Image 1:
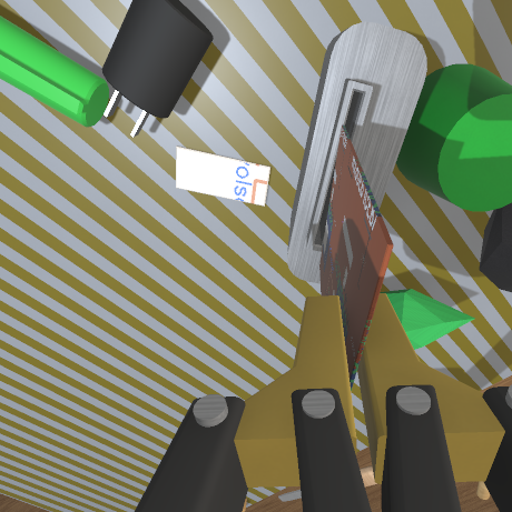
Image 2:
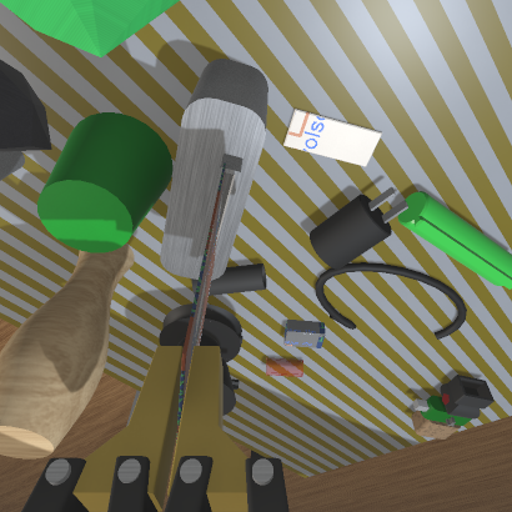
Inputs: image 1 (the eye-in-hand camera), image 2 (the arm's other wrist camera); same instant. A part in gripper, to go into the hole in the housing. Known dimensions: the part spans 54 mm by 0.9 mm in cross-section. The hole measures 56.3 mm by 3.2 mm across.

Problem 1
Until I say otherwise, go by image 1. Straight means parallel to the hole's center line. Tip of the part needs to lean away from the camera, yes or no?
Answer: Yes
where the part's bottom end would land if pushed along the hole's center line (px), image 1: (329, 199)
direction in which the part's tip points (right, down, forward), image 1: [0.00, -0.61, 0.80]
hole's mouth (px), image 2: (215, 227)
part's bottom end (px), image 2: (218, 218)

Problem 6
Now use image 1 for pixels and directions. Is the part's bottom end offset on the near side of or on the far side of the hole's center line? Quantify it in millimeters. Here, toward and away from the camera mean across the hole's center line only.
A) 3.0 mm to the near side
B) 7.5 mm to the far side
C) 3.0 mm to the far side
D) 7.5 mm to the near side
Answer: B

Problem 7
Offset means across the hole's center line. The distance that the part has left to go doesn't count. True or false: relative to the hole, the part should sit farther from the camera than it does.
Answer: False

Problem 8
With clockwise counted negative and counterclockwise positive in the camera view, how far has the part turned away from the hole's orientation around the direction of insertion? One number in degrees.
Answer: +6°

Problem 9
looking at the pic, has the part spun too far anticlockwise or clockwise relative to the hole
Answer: anticlockwise
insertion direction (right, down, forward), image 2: [0.01, -0.62, 0.78]
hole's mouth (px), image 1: (335, 177)
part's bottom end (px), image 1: (330, 203)

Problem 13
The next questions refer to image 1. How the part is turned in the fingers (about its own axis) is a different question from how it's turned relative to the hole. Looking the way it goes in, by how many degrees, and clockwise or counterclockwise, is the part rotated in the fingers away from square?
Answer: It's rotated 10° clockwise away from square.

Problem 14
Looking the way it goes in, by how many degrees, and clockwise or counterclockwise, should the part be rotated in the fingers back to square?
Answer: It should be rotated 10° counterclockwise back to square.
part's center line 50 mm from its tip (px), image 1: (339, 273)
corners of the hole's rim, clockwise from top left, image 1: (354, 91), (363, 93), (321, 246), (313, 244)
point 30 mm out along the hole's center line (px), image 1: (342, 205)
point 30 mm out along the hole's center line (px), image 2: (206, 276)

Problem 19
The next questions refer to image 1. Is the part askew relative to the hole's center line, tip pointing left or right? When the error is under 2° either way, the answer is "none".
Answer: none

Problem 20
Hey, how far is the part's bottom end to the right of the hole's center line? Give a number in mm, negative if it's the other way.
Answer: -3.8
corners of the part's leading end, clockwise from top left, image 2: (223, 165), (225, 166), (214, 263), (212, 263)
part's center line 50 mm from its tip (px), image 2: (200, 309)
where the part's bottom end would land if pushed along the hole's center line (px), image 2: (219, 212)
